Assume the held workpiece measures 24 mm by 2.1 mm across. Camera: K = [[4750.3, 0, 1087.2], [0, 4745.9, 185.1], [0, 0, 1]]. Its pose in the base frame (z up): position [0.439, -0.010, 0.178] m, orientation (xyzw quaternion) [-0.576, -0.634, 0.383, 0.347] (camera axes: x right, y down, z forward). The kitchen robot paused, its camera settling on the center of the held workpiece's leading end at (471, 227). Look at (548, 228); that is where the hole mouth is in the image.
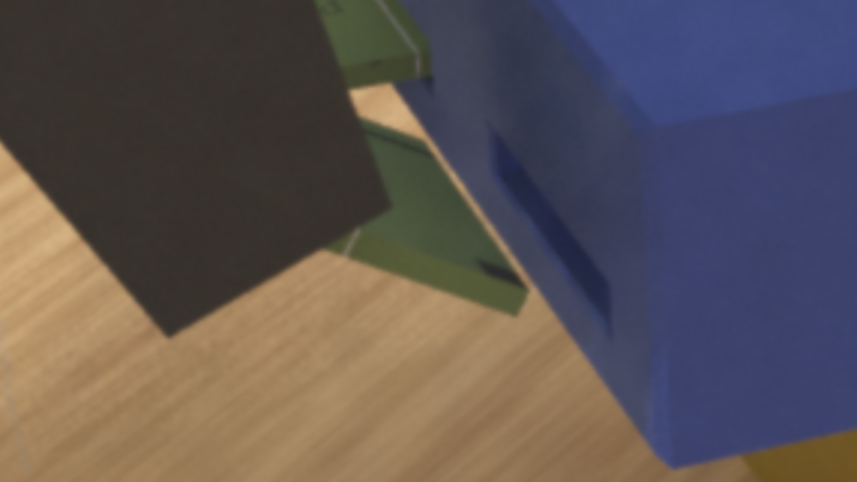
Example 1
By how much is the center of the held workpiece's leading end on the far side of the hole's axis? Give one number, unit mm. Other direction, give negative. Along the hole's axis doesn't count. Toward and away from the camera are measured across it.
-1.2

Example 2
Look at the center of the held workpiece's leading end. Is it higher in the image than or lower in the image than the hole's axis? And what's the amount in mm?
Higher, 1.2 mm

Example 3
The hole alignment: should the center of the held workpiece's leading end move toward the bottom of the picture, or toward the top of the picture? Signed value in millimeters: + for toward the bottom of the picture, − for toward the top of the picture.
1.2

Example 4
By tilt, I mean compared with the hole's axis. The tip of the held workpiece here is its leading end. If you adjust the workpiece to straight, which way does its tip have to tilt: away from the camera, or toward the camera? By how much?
Toward the camera, 17 degrees

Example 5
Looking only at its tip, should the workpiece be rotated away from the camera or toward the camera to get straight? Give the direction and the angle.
Toward the camera, 17°

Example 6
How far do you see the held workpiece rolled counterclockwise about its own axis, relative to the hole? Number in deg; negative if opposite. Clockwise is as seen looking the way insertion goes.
0

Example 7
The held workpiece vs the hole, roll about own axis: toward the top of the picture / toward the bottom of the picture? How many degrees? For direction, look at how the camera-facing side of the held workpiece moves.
0 degrees

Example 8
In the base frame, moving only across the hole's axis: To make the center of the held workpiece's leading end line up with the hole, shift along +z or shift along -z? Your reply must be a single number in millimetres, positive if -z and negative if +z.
1.6

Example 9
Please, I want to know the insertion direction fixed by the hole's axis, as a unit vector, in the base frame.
[-0.49, 0.87, 0.00]

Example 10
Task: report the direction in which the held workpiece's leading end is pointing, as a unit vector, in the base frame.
[-0.41, 0.74, -0.53]

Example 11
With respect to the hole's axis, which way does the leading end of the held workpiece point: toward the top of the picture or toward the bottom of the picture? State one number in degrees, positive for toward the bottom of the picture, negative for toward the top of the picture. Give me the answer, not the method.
28

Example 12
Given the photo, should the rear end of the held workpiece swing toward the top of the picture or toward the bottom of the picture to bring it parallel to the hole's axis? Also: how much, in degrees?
Down, 28 degrees

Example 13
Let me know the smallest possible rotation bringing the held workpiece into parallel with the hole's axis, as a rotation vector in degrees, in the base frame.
[28, 16, 0]

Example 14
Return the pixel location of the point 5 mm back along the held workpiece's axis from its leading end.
(408, 204)

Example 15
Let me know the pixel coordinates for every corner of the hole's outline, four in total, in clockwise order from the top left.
(489, 126), (608, 286), (610, 337), (492, 174)

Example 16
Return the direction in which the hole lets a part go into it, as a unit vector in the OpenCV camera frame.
[0.91, -0.19, 0.36]

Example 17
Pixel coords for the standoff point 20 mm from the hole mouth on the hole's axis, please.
(265, 286)

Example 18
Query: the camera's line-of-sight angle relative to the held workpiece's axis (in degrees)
63 degrees

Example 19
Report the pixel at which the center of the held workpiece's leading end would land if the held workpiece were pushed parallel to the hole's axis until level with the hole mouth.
(549, 211)
